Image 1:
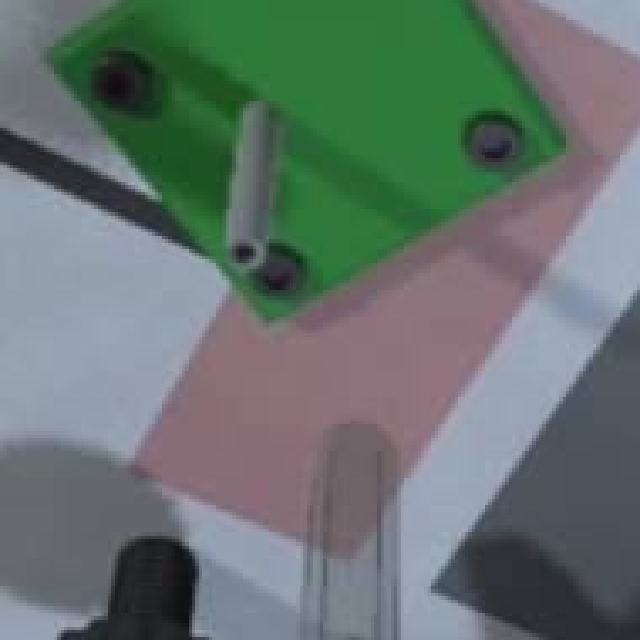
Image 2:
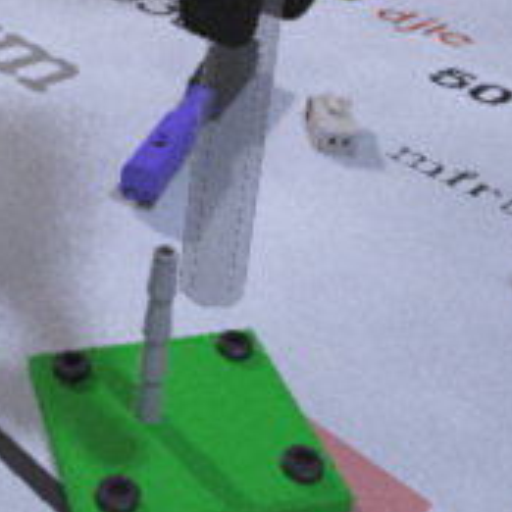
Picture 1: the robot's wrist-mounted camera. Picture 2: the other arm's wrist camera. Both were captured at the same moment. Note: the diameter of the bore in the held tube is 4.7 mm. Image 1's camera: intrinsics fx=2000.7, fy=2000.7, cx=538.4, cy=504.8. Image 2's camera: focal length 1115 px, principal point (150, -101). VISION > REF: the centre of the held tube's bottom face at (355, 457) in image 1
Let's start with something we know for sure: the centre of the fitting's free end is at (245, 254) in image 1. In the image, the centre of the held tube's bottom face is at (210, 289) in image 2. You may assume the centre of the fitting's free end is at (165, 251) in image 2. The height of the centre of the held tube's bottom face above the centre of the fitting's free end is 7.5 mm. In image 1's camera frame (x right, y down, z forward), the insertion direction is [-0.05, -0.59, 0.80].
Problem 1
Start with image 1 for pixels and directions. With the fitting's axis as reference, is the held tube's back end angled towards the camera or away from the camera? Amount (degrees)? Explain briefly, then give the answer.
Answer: Leading end at (355, 457)
20 mm back along its center line: (350, 596)
If it were straight, that would be at (350, 596)
The difference has a component of 0.0 px away from the camera
At about 9.37 px/mm, that's 0.0 / 9.37 = 0.0 mm
Its back end leans asin(0.0 / 20) = 0° that way
Answer: 0 deg
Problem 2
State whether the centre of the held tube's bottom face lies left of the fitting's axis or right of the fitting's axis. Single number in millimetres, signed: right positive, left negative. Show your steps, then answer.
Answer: Leading end at (355, 457), fitting at (245, 254)
Gap along the axis ≈ 7.5 mm
Pushed straight on, it lands at (357, 411)
Its miss has a component of 123.4 px right
Scale that way ≈ 11.03 px/mm
Offset = 123.4 / 11.03 = 11.2 mm
Answer: 11.2
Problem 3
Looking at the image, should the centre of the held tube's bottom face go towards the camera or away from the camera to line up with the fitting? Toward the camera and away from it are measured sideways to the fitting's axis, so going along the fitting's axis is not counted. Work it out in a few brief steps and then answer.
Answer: Image 1: leading end at (355, 457), fitting at (245, 254)
Image 2: leading end at (210, 289), fitting at (165, 251)
Let g be the gap along the axis, d the offset away from image 1's camera, and s the offset to the right in image 1
s ≈ 11.2 mm
In image 1 it looks 16.8 mm out along the axis: 0.5 g + 0.87 d - 0.05 s = 16.8
In image 2 it looks -3.6 mm out along the axis: 0.84 g - 0.51 d - 0.16 s = -3.6
Solving: g = 7.4 mm, d = 15.7 mm
Answer: towards
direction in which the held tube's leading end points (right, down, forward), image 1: [-0.05, -0.59, 0.80]
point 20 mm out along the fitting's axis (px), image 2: (180, 121)
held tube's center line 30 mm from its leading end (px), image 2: (239, 61)
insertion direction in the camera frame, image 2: [-0.10, 0.96, 0.26]
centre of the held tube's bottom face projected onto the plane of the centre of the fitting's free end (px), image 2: (204, 341)
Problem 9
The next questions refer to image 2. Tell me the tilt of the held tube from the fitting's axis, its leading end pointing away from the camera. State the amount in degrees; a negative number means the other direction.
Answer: 0
